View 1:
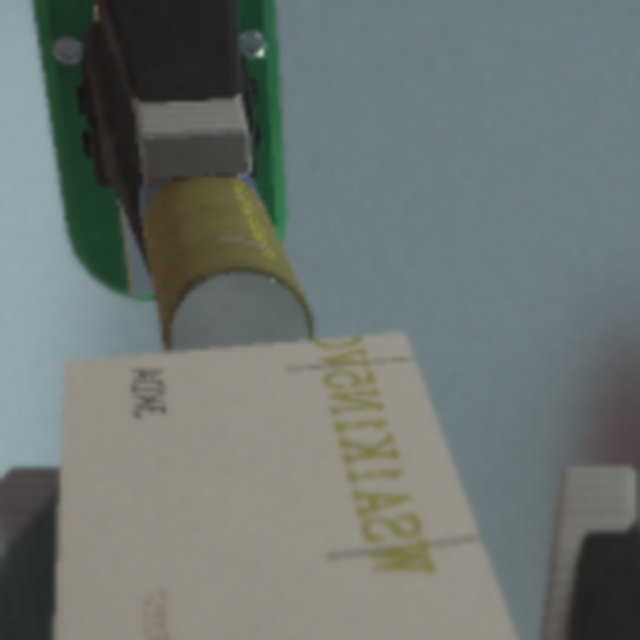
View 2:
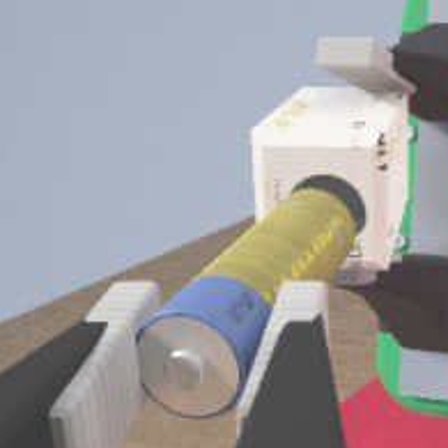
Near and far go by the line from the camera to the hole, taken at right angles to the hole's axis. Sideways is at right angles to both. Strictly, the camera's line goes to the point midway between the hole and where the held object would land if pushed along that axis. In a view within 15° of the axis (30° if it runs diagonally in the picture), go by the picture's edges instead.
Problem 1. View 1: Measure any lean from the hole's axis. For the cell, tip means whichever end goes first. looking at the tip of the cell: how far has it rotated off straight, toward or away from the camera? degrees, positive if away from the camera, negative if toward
-8°

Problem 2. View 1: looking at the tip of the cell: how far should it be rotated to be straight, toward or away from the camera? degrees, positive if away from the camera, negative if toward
+8°

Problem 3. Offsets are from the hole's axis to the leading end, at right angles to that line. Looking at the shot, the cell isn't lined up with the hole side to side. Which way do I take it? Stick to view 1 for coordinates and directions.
Left

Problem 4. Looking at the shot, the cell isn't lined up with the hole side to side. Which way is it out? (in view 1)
Right

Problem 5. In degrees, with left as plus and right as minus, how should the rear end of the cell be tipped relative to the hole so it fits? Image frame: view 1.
-2°

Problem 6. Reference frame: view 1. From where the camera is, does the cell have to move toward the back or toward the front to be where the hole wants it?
back
